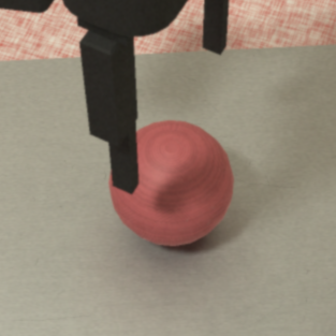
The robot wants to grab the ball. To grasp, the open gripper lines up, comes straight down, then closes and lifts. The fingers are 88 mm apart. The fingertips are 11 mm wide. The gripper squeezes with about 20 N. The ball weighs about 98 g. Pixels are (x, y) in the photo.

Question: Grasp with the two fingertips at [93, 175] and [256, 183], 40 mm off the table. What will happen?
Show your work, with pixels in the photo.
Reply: Way in: clear.
The fingers overlap it by 28 mm from their tips.
Width at the pads: 65 mm
Once gripped, the pads press on it about 10° from head-on.
Weight: about 98 g
Center of mass: [171, 182], 2 mm horizontally from the middle of where it's gripped
The pads can hold that.
Answer: It's held firmly, and lifts cleanly.
